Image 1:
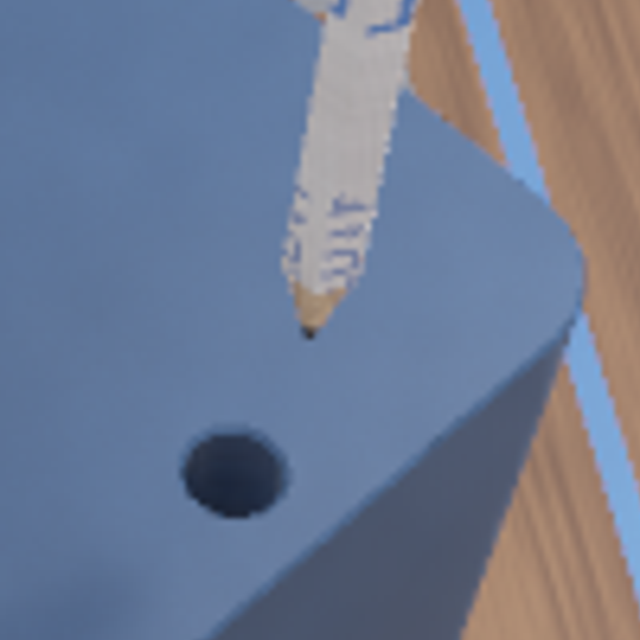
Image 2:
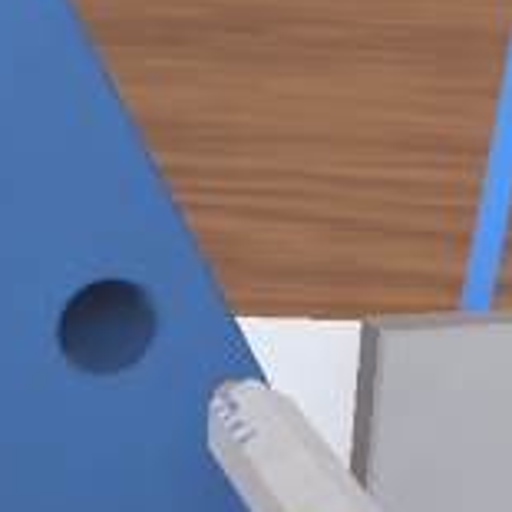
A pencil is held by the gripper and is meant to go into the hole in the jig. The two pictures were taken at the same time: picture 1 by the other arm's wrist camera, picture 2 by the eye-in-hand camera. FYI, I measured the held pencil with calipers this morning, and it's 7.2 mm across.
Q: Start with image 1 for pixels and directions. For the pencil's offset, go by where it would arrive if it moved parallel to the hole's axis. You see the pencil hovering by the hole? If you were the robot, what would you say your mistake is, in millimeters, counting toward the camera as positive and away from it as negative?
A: +1 mm
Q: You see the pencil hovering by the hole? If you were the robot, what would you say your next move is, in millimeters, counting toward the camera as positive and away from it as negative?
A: -1 mm
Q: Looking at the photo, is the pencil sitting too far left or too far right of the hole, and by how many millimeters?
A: Too far right, 3 mm
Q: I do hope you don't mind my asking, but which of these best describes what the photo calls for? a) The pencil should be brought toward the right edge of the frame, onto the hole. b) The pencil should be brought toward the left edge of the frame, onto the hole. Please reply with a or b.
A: b
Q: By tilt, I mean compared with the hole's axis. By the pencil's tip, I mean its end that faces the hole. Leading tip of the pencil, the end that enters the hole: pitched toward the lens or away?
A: Toward the lens
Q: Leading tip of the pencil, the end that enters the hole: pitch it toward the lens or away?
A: Away
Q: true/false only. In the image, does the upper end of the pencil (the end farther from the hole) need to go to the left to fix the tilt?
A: false
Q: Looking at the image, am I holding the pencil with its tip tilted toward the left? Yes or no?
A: No
